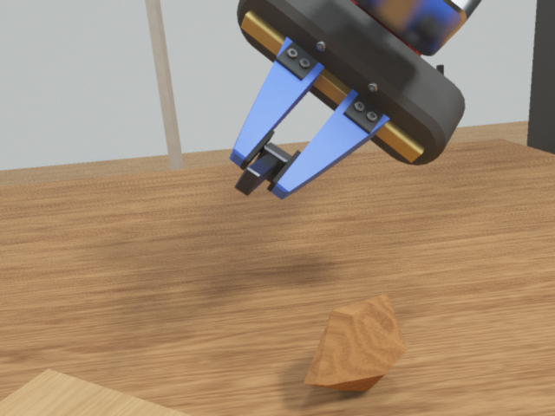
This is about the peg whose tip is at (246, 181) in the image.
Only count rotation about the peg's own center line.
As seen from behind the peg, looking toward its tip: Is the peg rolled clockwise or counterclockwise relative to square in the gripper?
clockwise
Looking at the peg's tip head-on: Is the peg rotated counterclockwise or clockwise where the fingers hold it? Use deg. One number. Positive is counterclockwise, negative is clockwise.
5
